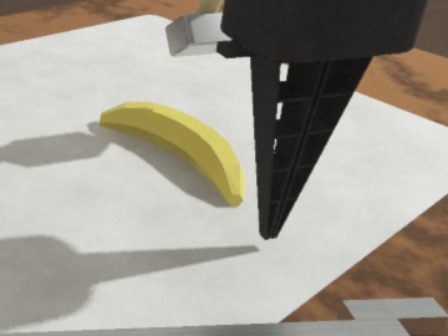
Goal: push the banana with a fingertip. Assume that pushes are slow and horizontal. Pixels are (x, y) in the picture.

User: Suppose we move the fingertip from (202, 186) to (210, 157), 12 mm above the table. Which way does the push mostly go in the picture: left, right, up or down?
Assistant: up

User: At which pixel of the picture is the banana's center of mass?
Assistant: (179, 139)

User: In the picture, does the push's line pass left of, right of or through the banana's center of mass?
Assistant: Right of it

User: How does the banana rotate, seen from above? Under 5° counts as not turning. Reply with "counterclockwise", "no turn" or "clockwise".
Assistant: counterclockwise
